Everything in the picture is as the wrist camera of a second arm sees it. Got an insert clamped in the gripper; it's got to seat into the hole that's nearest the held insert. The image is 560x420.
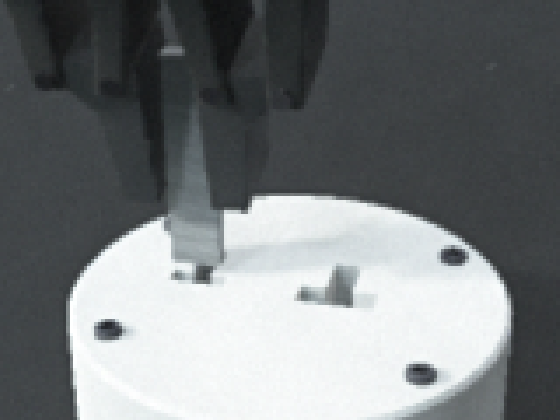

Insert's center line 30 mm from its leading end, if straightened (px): (198, 139)
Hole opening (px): (204, 268)
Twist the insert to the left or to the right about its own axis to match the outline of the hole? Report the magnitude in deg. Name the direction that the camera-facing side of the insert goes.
Unclear from this view: somewhere between 18° left and 15° right. A closer look or another angle would help.
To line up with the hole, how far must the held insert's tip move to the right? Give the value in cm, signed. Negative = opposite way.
0.01
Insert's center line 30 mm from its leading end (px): (198, 138)
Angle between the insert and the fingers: 16°
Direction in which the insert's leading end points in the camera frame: [0.07, 0.87, 0.49]
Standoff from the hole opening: 0.29 cm
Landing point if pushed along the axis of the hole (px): (203, 262)
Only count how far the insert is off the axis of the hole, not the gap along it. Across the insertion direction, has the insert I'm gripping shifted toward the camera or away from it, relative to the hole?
It has shifted away from the camera.
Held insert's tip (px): (203, 251)
